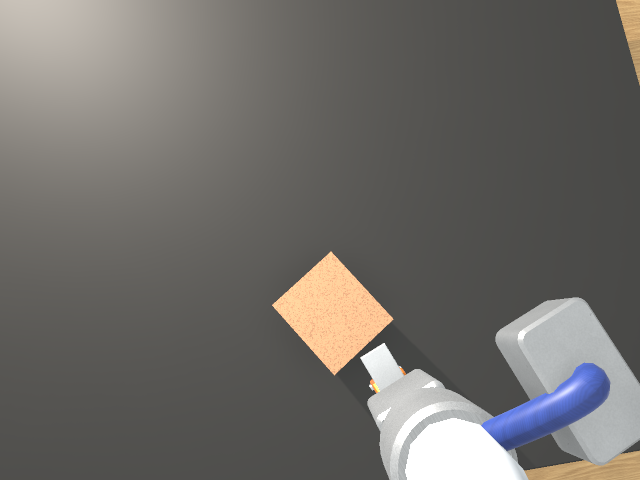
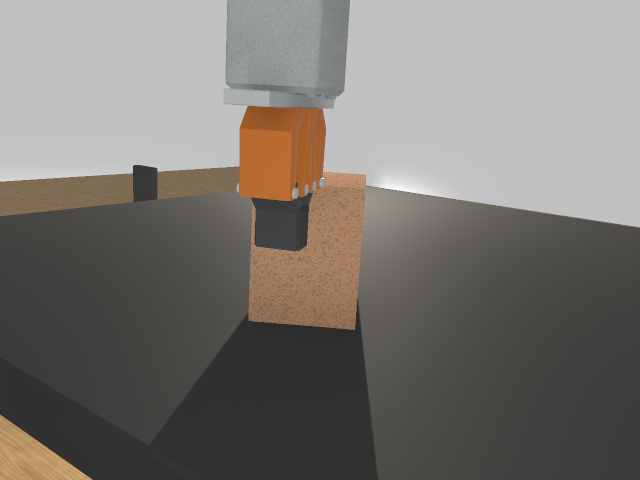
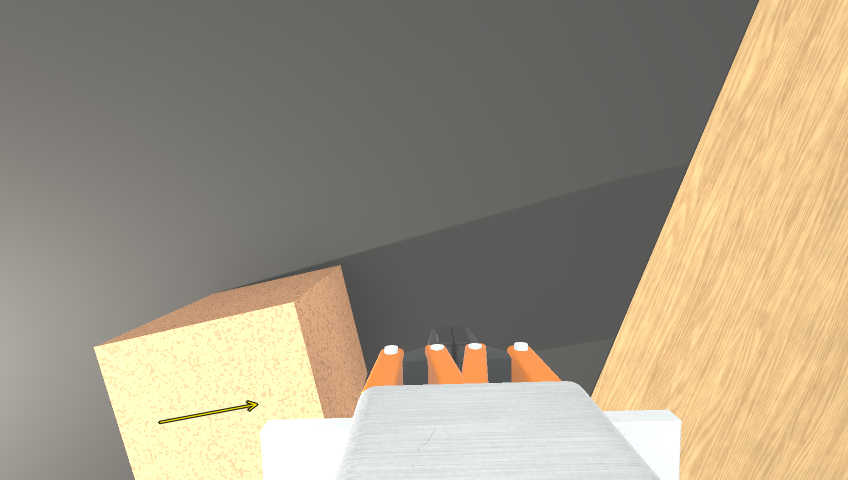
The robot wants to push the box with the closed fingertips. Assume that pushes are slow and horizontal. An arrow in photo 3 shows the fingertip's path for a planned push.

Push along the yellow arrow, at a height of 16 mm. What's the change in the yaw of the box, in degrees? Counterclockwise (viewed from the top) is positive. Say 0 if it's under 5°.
35
